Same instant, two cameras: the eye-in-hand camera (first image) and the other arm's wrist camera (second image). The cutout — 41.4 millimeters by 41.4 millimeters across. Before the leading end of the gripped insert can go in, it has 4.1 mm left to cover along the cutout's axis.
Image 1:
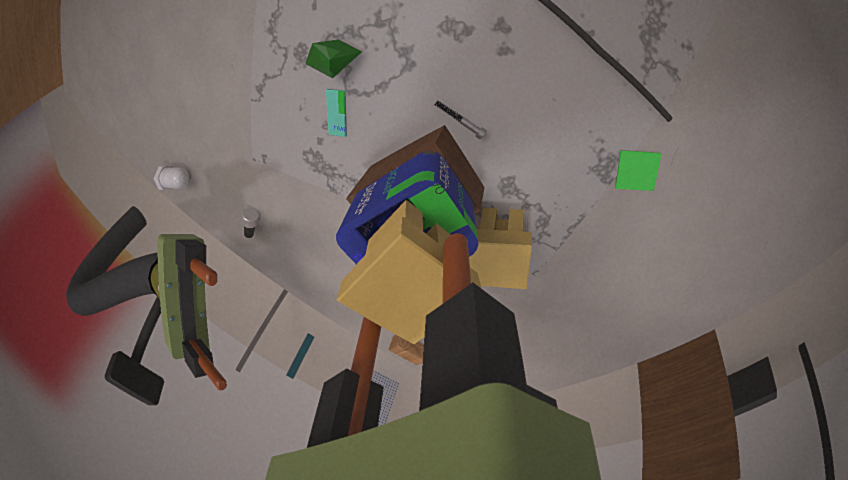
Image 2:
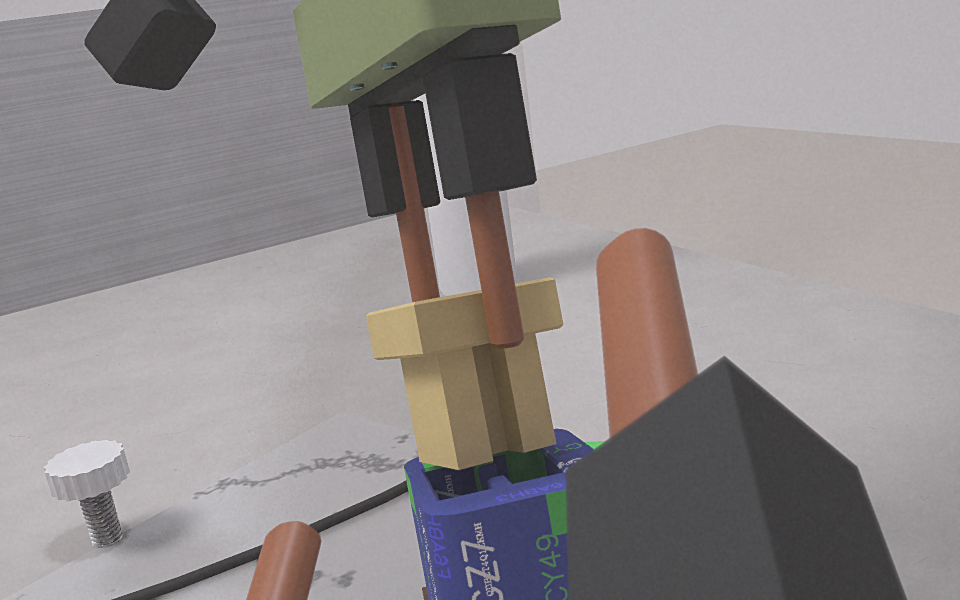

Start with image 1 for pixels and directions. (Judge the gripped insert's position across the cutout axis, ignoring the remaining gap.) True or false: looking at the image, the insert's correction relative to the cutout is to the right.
False
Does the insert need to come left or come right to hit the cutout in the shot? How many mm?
Left, 5.8 mm
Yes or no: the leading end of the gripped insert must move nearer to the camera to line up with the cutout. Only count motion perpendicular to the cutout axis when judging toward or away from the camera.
no
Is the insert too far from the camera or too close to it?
Too close to the camera, by 5.0 mm.
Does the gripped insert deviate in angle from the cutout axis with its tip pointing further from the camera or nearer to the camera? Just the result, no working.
further
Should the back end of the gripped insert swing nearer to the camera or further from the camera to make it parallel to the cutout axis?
further
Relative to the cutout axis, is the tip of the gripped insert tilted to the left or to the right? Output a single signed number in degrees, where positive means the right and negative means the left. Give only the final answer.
-4
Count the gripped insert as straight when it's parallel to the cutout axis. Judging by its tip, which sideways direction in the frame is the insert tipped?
Left
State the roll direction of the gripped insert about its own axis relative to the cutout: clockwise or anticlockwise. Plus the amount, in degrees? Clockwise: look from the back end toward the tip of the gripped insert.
15 deg anticlockwise
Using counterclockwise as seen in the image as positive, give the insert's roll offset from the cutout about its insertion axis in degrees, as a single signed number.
15
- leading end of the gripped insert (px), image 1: (409, 237)
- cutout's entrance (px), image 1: (400, 238)
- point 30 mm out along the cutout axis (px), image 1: (393, 268)
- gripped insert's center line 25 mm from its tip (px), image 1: (409, 261)
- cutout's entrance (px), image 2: (491, 470)
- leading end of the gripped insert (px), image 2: (486, 453)
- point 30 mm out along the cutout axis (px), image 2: (475, 383)
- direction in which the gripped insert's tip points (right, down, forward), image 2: [0.19, 0.98, -0.01]
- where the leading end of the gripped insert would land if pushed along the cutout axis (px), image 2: (488, 464)
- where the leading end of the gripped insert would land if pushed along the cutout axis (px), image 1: (410, 233)
